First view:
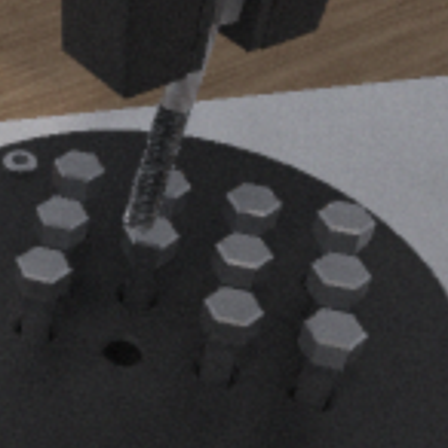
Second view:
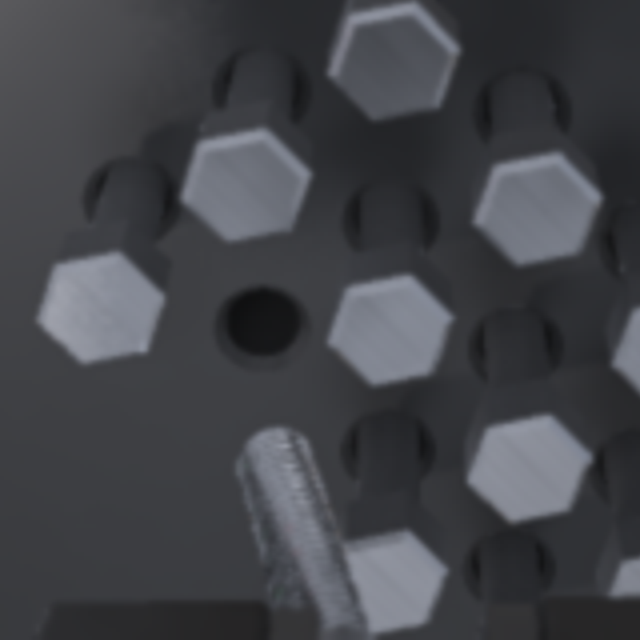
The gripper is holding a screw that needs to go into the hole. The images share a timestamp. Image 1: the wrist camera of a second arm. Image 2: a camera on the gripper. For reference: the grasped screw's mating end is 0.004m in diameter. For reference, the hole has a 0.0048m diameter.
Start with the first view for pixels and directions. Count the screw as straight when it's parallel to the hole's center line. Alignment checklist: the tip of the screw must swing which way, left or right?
right
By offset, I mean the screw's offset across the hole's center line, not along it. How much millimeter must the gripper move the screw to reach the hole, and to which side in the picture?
1.3 mm to the right
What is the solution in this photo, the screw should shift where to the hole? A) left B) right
B
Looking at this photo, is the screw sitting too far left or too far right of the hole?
It's sitting too far left.
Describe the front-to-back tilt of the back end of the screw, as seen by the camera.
Leaning away from the camera
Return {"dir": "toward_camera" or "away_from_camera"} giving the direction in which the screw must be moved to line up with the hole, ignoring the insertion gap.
{"dir": "toward_camera"}
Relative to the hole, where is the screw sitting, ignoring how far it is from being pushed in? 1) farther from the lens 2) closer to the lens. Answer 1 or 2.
1
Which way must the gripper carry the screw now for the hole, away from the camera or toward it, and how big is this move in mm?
Toward the camera, 4.1 mm.
